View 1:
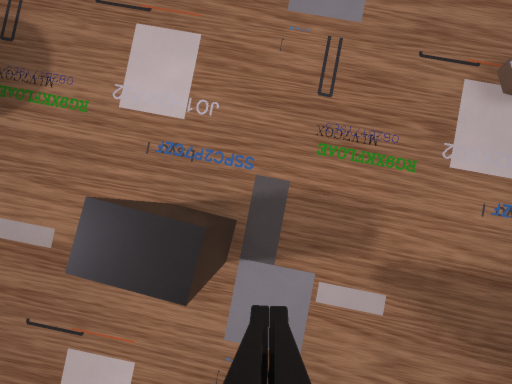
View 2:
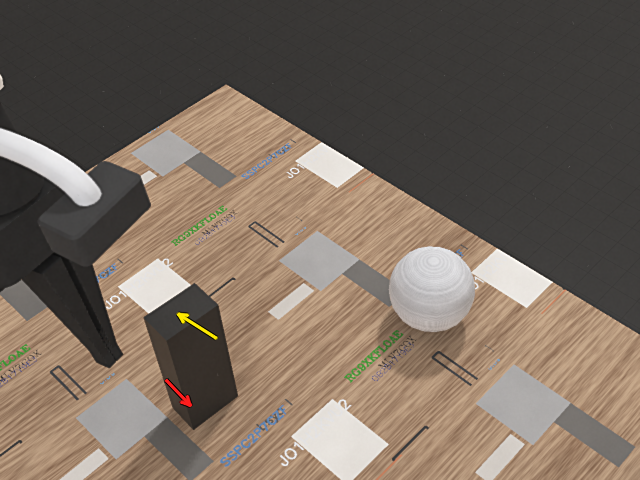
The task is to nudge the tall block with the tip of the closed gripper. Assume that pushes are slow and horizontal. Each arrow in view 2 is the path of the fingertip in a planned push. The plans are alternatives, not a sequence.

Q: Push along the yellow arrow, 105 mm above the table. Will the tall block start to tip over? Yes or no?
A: Yes

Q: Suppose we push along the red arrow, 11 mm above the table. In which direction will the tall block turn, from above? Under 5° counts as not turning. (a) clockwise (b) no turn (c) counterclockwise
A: c
